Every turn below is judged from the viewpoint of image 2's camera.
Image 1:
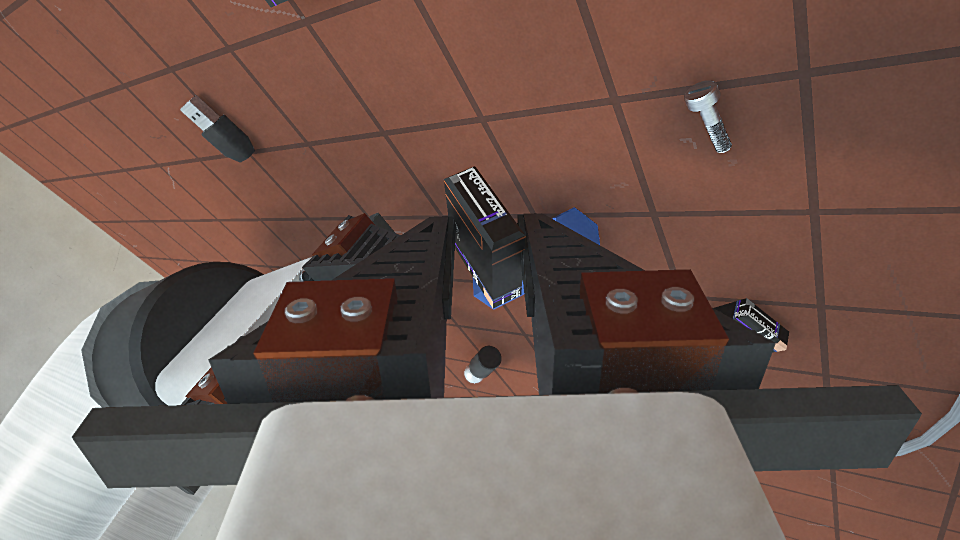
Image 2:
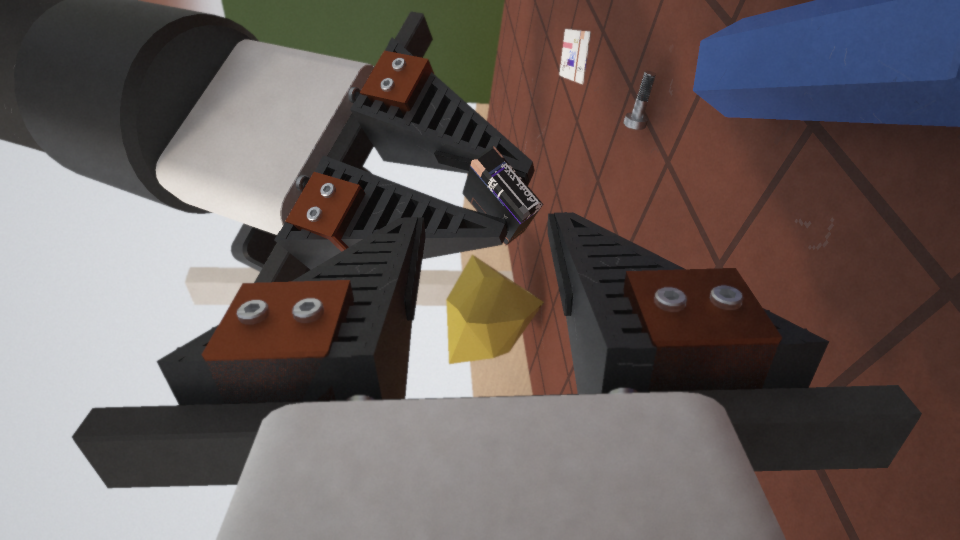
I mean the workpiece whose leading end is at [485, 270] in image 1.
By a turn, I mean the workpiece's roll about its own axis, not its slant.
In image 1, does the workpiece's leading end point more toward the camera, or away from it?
Away
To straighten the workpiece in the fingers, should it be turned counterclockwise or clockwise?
Counterclockwise
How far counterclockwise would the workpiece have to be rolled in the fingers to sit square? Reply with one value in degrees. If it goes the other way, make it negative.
27
